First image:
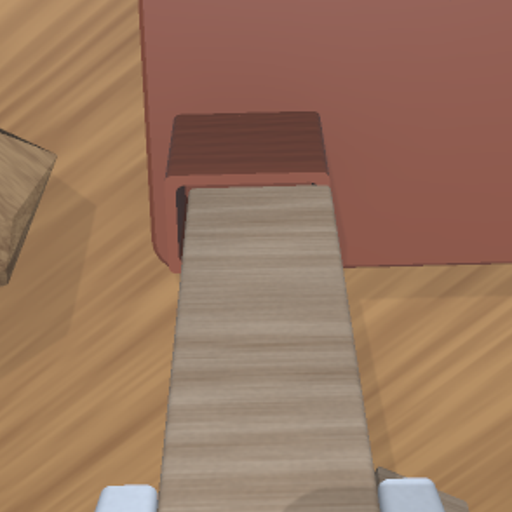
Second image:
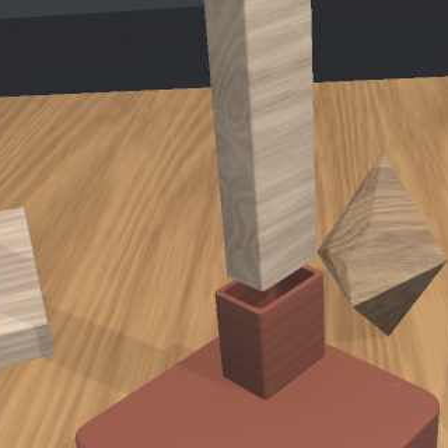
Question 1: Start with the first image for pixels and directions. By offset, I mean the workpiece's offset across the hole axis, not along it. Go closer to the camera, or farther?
Farther.
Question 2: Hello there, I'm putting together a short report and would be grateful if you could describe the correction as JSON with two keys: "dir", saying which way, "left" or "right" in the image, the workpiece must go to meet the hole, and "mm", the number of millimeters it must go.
{"dir": "left", "mm": 2}
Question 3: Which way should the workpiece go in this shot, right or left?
It should go left.
